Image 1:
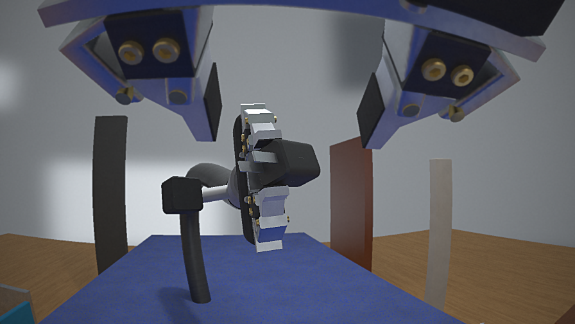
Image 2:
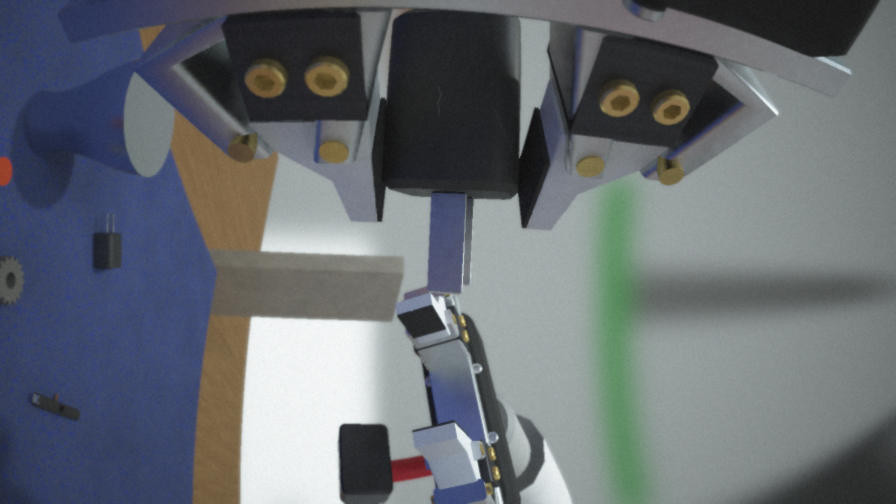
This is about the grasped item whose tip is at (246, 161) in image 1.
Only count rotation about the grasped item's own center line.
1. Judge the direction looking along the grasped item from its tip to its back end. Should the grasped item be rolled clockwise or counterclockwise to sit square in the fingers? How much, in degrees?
clockwise, 13°

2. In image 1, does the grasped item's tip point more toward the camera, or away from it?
toward
